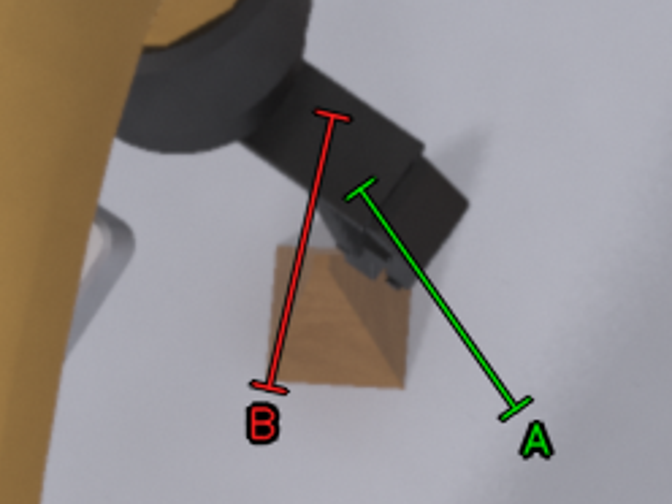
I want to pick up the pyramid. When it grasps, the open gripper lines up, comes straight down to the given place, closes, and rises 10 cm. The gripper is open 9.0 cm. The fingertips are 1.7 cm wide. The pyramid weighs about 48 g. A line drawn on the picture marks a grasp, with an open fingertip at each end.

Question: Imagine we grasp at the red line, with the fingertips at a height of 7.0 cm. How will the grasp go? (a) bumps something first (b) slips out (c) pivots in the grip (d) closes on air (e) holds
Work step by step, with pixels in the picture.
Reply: Open fingertips: (269, 387) and (332, 115)
Way in: clear.
The fingers overlap it by 2.7 cm from their tips.
Width at the pads: 1.7 cm
Once gripped, the pads press on it about 15° from head-on.
Weight: about 48 g
Center of mass: (335, 302), 0.5 cm horizontally from the middle of where it's gripped
The pads can hold that.
Answer: e
